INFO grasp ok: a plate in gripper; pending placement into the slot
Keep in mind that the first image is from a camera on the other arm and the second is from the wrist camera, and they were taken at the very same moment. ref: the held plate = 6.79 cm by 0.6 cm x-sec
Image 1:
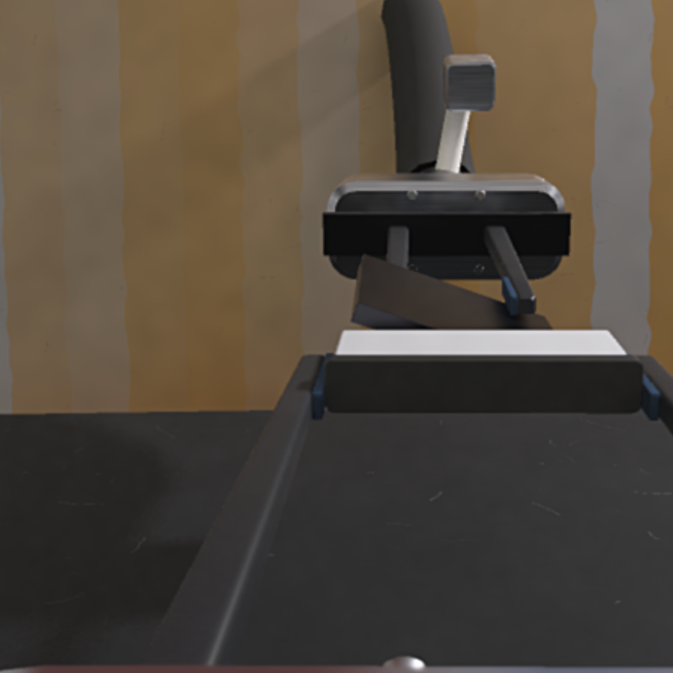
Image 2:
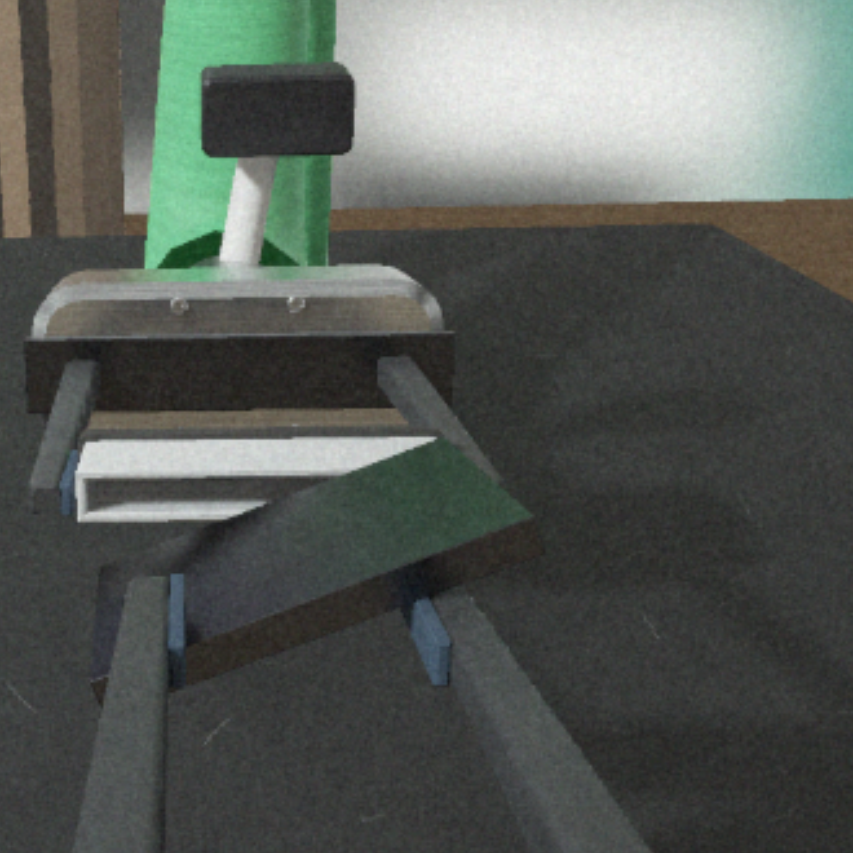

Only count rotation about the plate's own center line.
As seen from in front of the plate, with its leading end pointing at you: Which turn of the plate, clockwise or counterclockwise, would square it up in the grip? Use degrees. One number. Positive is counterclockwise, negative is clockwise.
+20
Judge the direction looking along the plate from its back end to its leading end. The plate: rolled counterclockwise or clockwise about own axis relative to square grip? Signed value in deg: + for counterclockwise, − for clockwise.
+20
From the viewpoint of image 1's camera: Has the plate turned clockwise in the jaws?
yes
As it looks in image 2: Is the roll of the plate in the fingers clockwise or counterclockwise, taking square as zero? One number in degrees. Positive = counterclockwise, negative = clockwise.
+20
